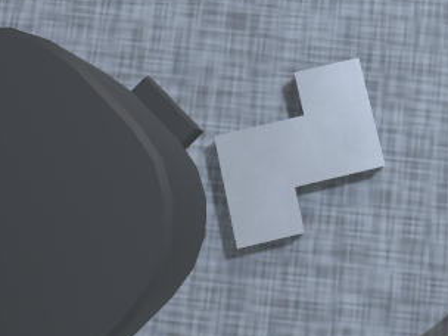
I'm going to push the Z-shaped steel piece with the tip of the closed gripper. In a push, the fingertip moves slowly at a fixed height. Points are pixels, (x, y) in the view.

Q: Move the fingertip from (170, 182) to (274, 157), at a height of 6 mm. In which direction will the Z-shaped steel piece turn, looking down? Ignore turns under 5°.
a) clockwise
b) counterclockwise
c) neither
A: c
